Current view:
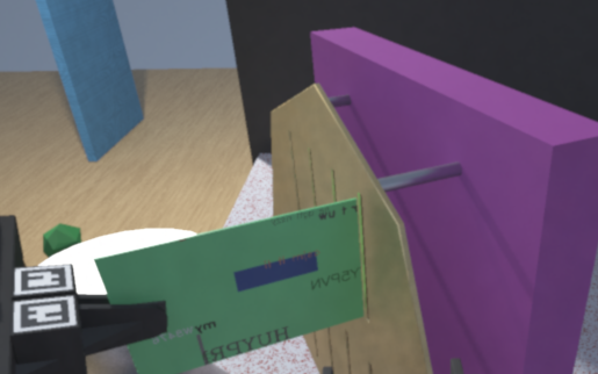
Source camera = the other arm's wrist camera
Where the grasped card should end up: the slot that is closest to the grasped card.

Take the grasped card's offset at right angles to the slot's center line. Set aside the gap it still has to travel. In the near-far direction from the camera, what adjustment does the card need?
Move it farther from the camera.

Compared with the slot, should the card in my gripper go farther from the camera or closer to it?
It should go farther from the camera.

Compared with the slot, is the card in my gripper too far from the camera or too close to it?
It's too close to the camera.

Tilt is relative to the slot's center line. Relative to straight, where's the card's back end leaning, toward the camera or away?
It's leaning away from the camera.

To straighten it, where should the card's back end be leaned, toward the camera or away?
It should be leaned toward the camera.
